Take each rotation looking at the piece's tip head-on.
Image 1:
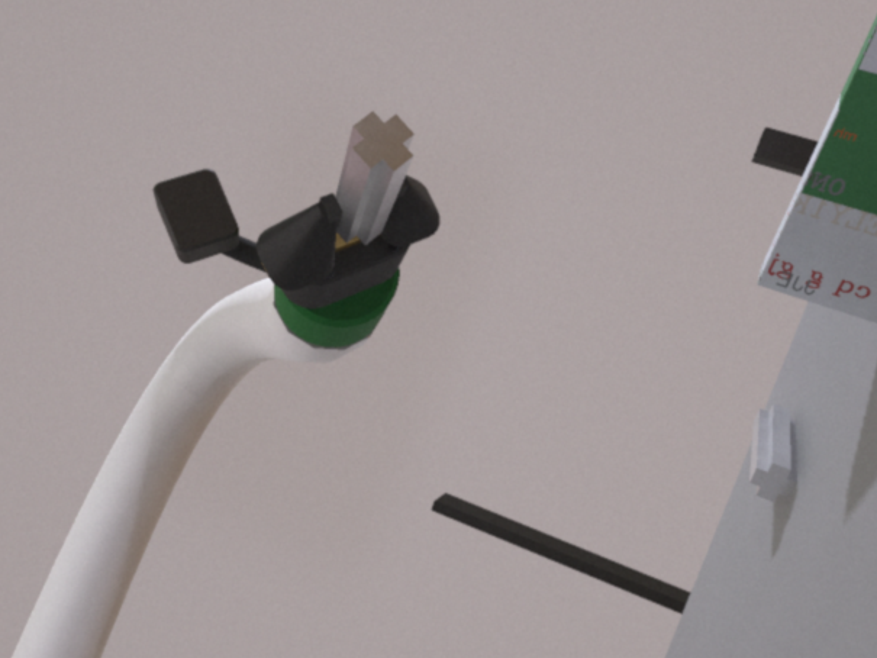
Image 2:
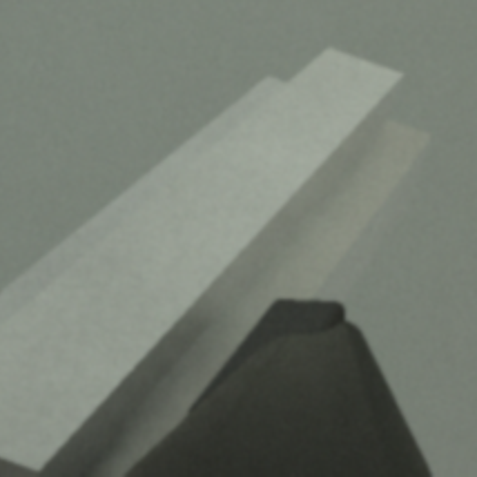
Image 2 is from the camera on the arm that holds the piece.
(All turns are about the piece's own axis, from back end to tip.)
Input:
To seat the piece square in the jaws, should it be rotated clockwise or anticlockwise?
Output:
clockwise

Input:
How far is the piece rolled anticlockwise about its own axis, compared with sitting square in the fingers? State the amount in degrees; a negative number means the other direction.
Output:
17
